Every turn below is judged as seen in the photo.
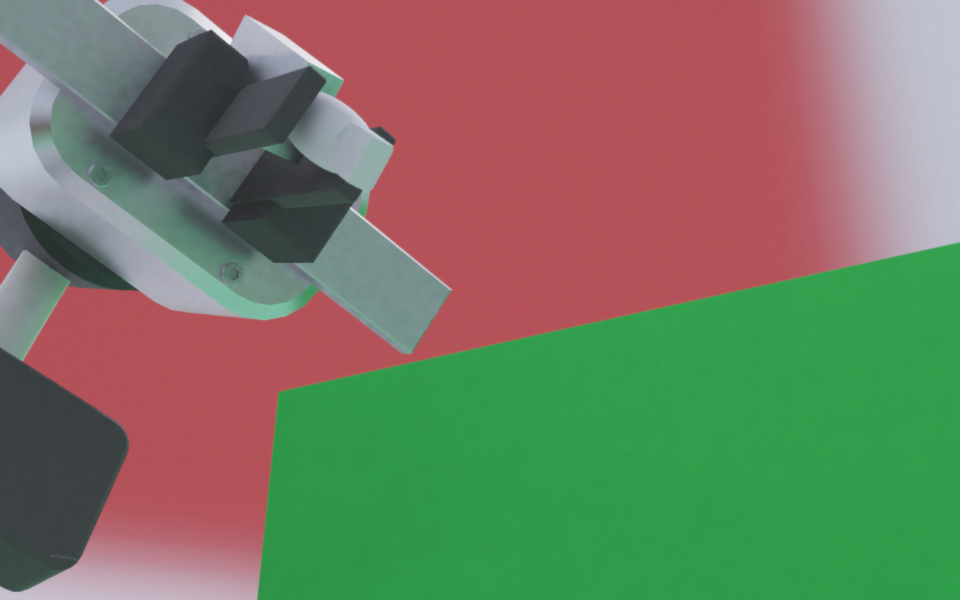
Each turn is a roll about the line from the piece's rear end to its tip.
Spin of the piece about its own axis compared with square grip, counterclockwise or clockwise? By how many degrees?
13° counterclockwise
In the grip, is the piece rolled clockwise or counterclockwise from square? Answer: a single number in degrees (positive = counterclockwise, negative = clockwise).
13
